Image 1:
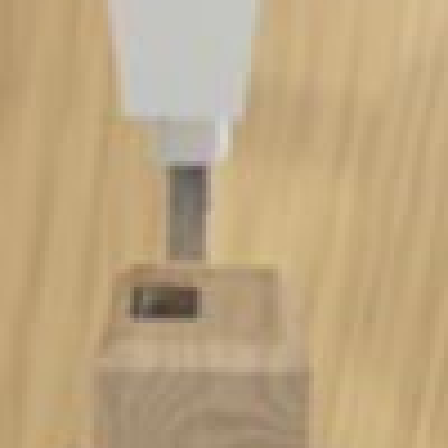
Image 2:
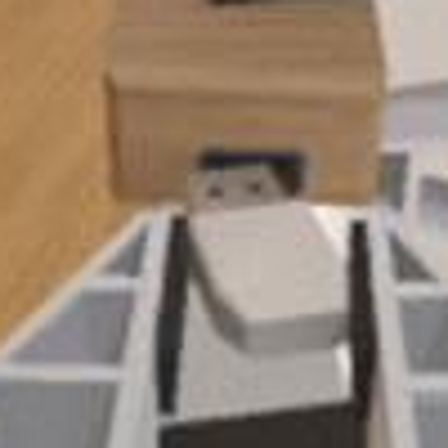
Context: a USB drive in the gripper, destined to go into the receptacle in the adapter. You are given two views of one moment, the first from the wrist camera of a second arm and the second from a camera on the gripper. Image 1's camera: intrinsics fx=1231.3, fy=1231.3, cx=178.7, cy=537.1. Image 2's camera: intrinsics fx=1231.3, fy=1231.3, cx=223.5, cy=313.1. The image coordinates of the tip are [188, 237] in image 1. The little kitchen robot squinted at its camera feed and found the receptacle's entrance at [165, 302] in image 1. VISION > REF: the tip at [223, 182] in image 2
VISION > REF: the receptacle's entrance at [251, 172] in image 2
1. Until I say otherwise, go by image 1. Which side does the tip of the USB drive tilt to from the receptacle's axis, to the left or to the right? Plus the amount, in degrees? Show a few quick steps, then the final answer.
Tip at [188, 237]
10 mm back along its center line: [190, 150]
If it were straight, that would be at [189, 143]
The difference has a component of 0.4 px to the right
At about 9.41 px/mm, that's 0.4 / 9.41 = 0.0 mm
Its tail end leans asin(0.0 / 10) = 0° that way
=> 0 deg
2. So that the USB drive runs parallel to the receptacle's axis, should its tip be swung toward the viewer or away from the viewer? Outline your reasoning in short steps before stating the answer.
If it were straight, the USB drive would be seen about 79° from end-on
It's seen about 63° from end-on
Its tail end leans 79 - 63 = 16° toward the viewer, so its tip points away from the viewer
=> Toward
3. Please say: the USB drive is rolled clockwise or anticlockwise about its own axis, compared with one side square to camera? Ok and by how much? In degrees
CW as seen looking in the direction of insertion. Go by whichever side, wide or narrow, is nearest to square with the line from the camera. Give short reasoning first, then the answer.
Across its tip, its midline runs from [167, 236] to [208, 238]
Square to the camera, that would run from [167, 236] to [208, 237]
So it's rolled about 1° clockwise
=> Clockwise, 1 deg
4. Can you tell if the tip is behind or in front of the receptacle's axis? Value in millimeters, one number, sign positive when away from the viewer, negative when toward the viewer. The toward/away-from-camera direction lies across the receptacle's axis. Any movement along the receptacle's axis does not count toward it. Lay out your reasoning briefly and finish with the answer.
Image 1: tip at [188, 237], receptacle at [165, 302]
Image 2: tip at [223, 182], receptacle at [251, 172]
Let g be the gap along the axis, d the offset away from image 1's camera, and s the offset to the right in image 1
s ≈ 2.4 mm
In image 1 it looks 7.1 mm out along the axis: 0.97 g + 0.25 d = 7.1
In image 2 it looks -3.8 mm across the axis (right is positive): -1.0 d - 0.01 s = -3.8
Solving: g = 6.3 mm, d = 3.8 mm
=> 3.8
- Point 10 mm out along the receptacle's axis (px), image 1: [166, 209]
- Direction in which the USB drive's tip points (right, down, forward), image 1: [-0.02, 0.75, 0.66]
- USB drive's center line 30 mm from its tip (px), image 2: [289, 317]
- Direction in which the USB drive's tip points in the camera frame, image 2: [-0.25, -0.60, 0.76]
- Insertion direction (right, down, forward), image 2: [0.02, -0.62, 0.78]
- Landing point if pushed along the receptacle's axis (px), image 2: [224, 157]
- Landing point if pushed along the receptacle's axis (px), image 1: [187, 294]
